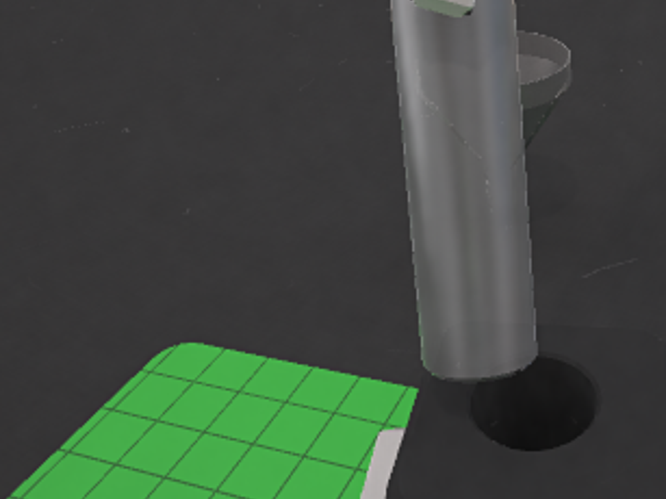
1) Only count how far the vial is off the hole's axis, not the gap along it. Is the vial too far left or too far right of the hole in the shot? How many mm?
Left, 8.4 mm
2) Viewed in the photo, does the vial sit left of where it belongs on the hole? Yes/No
Yes
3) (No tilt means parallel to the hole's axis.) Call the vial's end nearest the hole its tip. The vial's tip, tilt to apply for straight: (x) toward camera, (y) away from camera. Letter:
y
